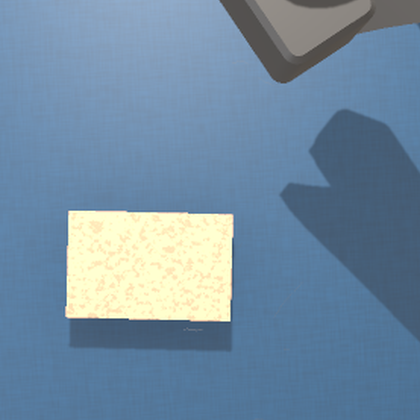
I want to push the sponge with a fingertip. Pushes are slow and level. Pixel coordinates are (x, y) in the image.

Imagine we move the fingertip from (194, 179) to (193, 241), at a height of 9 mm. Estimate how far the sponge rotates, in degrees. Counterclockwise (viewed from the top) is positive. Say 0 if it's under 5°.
-16
